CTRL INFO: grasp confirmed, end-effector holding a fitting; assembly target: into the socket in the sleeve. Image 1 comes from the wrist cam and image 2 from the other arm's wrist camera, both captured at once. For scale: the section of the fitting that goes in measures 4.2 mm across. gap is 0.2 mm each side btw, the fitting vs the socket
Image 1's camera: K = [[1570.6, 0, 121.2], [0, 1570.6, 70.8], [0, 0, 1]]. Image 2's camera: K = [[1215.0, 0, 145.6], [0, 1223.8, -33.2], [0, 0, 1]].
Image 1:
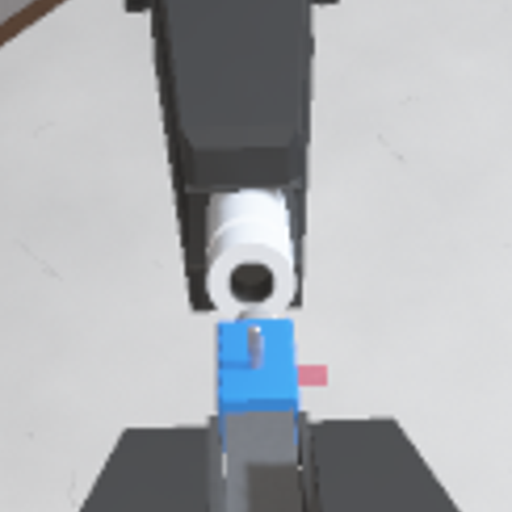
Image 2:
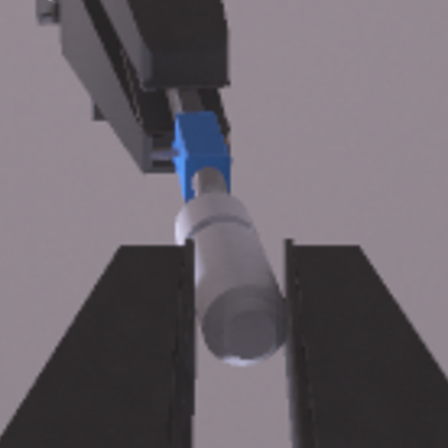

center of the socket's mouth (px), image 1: (251,283)
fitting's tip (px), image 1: (255,325)
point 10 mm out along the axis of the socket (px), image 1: (254,322)
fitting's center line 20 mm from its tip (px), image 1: (259,423)
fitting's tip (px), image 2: (213,199)
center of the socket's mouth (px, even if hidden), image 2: (213,227)
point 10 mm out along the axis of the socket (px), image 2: (201,191)
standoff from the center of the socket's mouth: 8 mm
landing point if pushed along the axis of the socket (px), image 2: (223,227)
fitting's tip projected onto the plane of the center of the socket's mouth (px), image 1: (253,294)

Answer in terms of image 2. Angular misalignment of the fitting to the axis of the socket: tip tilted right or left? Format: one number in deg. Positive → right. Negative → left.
-1

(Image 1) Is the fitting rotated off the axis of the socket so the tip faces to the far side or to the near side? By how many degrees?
1° to the near side
